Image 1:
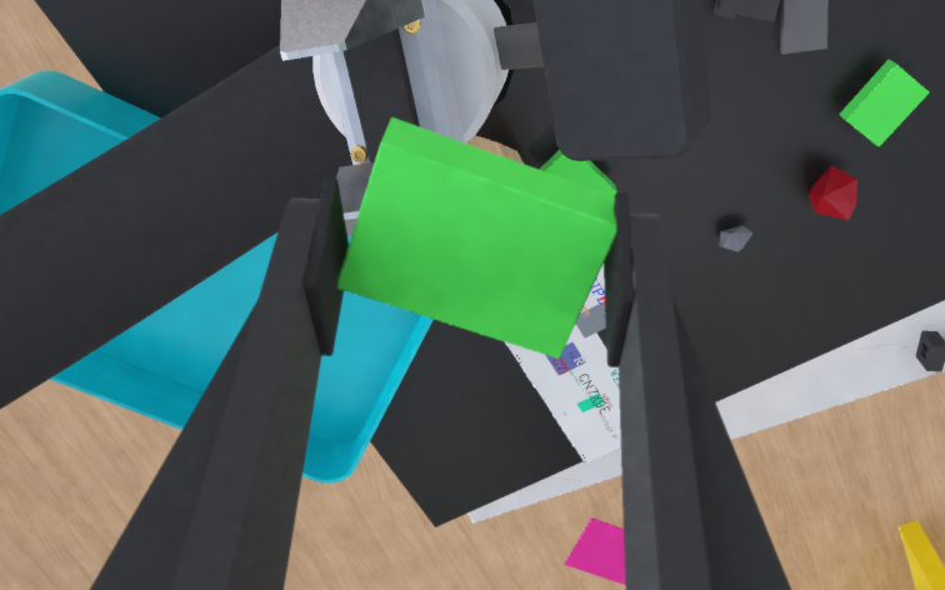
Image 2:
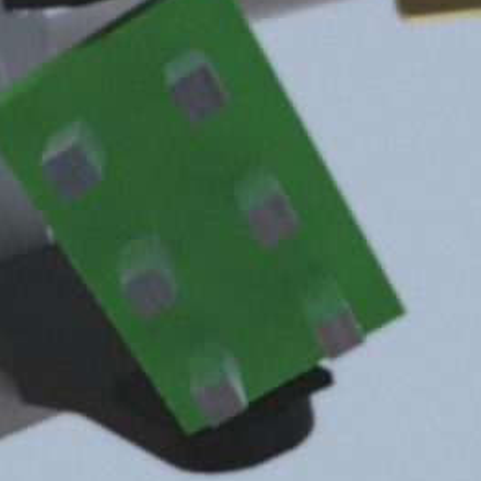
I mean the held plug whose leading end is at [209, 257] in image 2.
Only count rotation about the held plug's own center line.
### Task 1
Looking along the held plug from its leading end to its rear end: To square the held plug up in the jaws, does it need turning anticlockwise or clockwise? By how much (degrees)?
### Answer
Clockwise, 17.8 degrees
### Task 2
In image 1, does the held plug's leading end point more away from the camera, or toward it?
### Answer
Away
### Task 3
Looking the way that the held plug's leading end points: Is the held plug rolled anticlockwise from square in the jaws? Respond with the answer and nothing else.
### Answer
No
